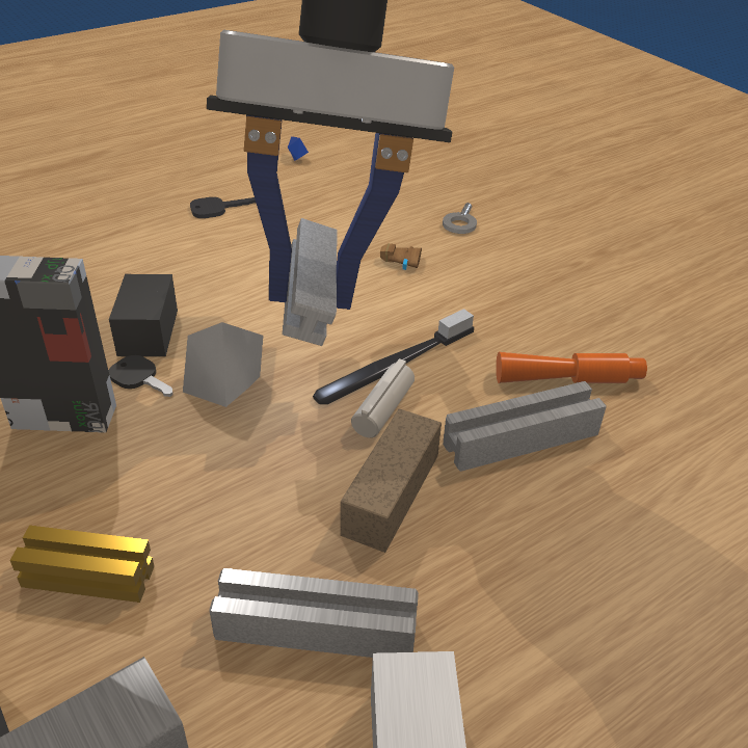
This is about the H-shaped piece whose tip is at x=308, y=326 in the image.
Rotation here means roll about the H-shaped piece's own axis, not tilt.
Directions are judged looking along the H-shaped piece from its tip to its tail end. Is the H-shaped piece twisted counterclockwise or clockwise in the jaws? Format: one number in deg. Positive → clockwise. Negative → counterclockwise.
12
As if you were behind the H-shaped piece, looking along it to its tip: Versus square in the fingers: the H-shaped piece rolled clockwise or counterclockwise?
Counterclockwise
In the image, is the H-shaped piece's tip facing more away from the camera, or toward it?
Toward
